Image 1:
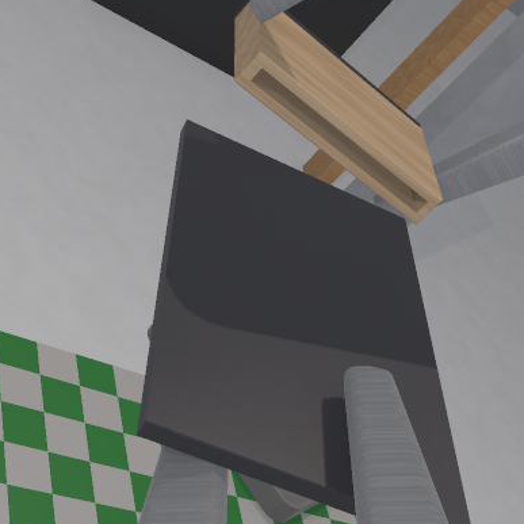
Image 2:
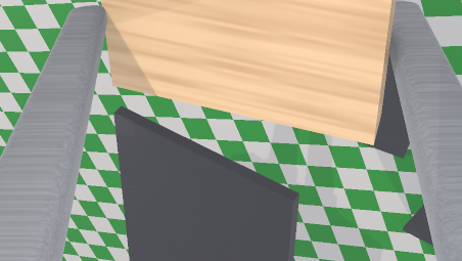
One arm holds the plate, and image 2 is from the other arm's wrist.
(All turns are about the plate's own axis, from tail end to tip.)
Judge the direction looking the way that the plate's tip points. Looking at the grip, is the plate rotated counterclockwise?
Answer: No
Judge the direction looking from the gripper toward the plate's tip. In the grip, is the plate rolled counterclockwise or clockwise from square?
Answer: Clockwise
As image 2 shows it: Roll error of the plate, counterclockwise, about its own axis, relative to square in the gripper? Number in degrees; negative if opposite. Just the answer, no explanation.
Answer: 29
